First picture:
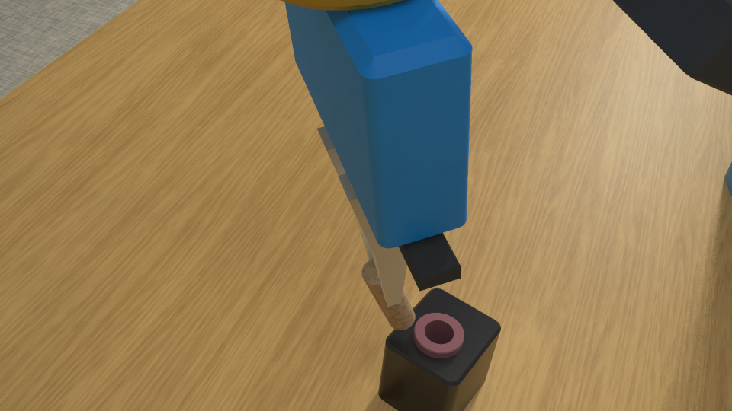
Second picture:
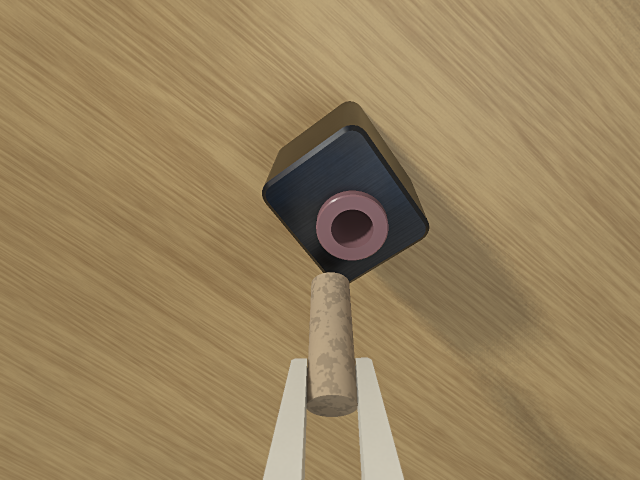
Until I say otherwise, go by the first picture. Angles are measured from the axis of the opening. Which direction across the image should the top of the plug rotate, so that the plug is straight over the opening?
Right

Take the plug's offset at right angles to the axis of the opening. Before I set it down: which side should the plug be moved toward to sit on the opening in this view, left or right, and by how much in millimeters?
Right, 16.4 millimeters

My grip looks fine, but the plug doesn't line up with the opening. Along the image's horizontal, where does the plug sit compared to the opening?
To the left of it.

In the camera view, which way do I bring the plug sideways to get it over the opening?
To the right

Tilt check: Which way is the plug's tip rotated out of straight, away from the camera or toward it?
The tip is rotated 12° away from the camera.

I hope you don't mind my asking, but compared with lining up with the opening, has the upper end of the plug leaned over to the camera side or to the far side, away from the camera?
Camera side
